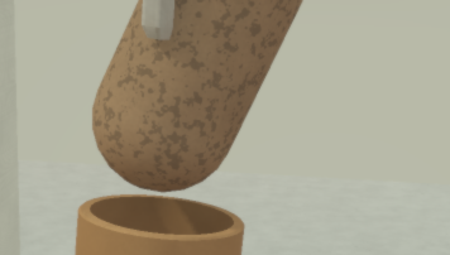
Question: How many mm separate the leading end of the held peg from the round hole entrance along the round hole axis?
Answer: 4.5 mm
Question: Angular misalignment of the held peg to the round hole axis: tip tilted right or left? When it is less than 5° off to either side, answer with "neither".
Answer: left
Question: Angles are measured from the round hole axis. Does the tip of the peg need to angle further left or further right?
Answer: Further right
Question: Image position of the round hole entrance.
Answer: x=162, y=214
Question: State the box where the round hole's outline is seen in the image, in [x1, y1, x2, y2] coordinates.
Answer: [89, 196, 233, 234]
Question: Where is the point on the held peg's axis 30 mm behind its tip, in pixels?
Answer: x=206, y=31
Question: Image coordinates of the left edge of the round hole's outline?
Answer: x=89, y=207
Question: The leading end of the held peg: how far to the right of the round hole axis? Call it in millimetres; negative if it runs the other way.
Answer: -5.4
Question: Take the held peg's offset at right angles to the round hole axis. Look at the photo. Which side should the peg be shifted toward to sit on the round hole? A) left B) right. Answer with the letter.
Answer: B
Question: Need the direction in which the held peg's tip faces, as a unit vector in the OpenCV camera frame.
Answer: [-0.45, 0.86, 0.23]
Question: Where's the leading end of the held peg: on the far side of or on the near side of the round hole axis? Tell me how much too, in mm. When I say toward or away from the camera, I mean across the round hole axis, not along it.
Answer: far side, 3.6 mm
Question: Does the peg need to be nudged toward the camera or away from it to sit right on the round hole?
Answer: Toward it
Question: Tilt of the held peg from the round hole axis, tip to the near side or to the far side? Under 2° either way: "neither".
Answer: neither
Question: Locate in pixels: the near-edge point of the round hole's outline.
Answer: x=161, y=233
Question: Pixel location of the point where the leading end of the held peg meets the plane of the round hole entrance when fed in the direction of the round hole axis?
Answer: x=132, y=206
